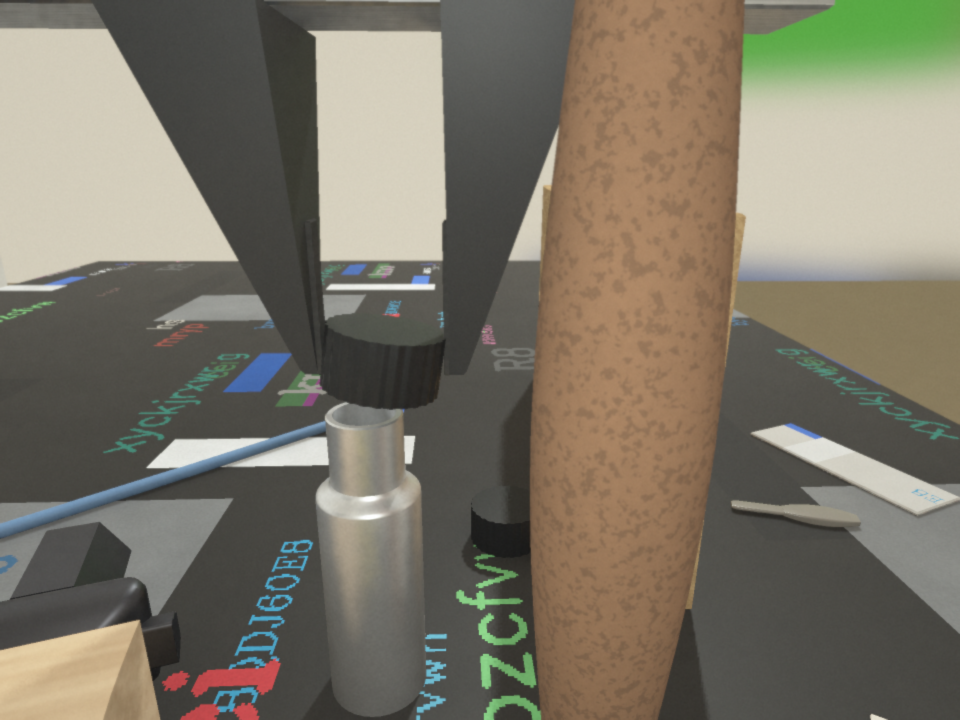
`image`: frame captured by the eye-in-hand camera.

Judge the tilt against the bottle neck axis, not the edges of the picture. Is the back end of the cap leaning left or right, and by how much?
Right, 9°
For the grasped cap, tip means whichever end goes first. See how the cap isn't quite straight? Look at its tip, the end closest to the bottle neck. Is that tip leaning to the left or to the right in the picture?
Left
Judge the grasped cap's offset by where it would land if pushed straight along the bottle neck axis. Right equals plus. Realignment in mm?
-3 mm
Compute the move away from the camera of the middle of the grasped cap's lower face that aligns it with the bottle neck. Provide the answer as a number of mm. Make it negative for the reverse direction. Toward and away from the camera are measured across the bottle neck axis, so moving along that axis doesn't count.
2
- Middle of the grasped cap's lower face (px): (379, 387)
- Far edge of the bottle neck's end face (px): (364, 398)
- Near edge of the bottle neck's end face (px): (364, 428)
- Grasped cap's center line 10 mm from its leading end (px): (386, 335)
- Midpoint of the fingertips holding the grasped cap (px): (385, 371)
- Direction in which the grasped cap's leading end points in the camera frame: [-0.16, 0.95, 0.27]
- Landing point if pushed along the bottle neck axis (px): (381, 415)
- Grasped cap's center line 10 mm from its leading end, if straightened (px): (377, 335)
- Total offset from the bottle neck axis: 4 mm
